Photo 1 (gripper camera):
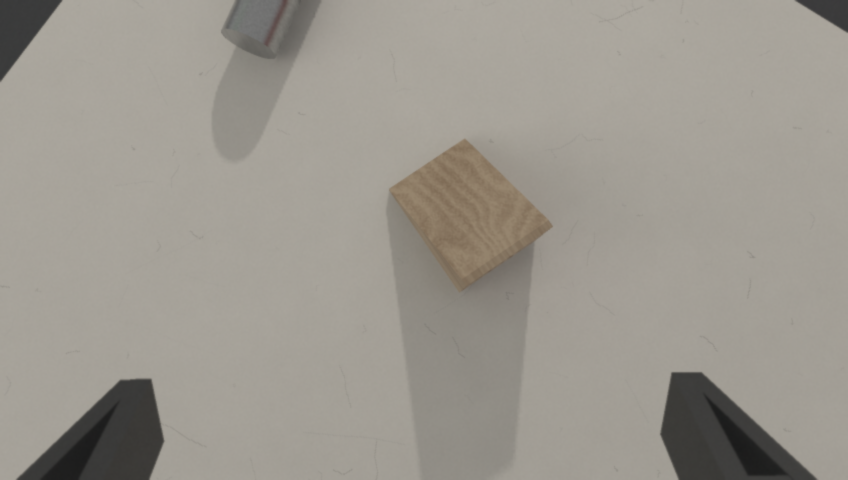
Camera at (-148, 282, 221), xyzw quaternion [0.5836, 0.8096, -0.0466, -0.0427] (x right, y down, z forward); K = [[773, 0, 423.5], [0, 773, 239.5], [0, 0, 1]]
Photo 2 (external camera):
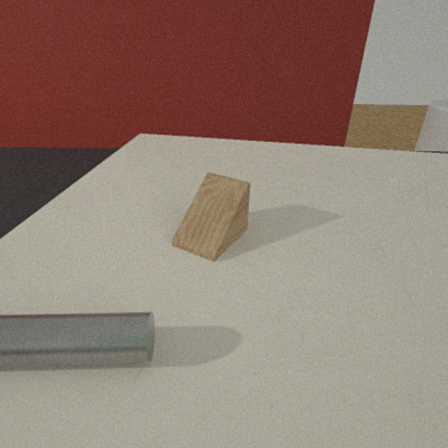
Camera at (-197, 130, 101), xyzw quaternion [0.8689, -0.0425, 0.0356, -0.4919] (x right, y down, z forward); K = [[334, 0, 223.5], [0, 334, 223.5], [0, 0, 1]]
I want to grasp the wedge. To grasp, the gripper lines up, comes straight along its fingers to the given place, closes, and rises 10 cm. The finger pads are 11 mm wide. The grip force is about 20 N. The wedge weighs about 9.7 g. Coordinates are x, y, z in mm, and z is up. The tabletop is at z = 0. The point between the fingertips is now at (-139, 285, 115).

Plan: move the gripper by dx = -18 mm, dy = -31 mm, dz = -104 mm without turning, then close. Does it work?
No

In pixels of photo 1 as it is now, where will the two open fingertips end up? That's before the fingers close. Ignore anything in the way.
(202, 273) and (452, 270)
